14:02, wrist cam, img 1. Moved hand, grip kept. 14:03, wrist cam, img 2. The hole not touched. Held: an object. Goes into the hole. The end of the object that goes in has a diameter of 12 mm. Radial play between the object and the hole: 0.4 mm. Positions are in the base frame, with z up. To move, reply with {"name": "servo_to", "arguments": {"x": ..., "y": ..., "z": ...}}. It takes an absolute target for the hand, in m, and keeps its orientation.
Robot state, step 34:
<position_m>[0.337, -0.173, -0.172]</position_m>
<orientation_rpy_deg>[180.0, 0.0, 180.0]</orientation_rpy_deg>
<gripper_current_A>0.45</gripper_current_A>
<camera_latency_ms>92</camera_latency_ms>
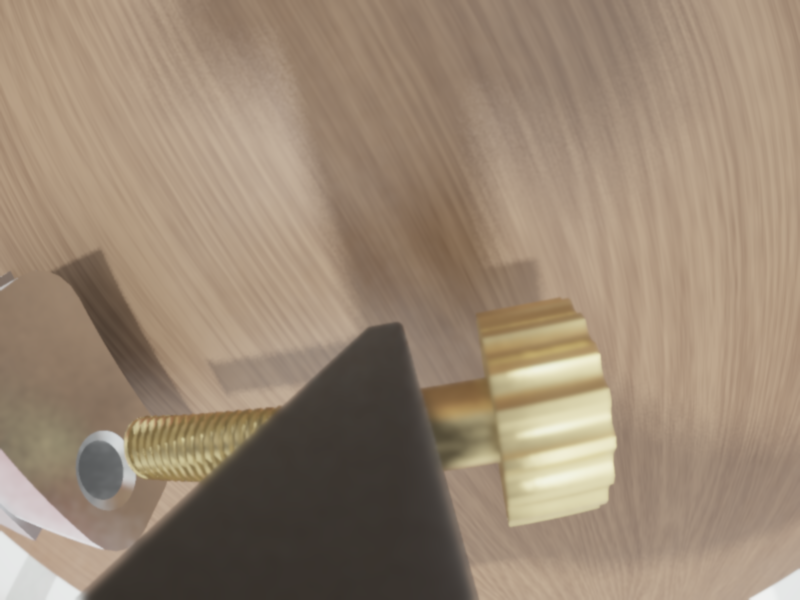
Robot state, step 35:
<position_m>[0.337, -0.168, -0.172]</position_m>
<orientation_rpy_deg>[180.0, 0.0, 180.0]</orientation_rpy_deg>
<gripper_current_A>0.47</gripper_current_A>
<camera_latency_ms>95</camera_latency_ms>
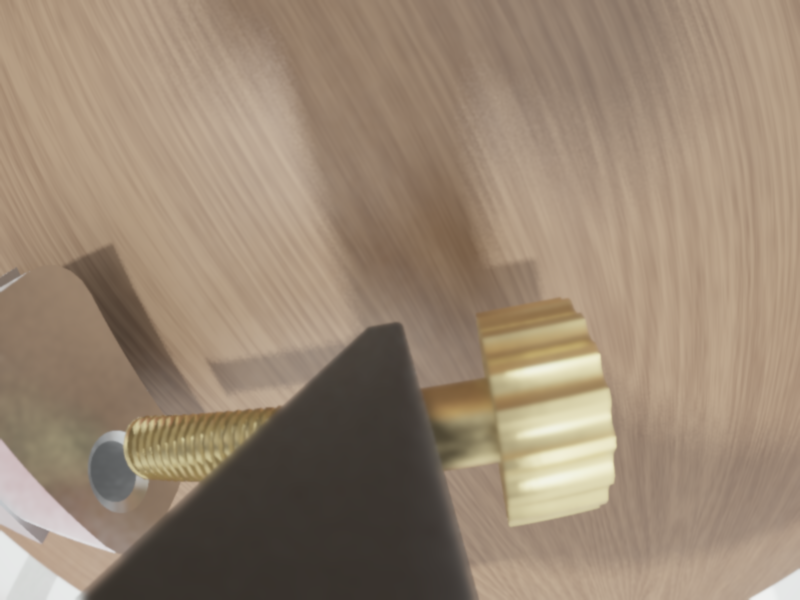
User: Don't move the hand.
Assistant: {"name": "servo_to", "arguments": {"x": 0.337, "y": -0.168, "z": -0.172}}

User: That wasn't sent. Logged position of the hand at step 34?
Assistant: [0.337, -0.173, -0.172]

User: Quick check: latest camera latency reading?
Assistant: 95 ms

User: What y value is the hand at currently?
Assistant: -0.168 m
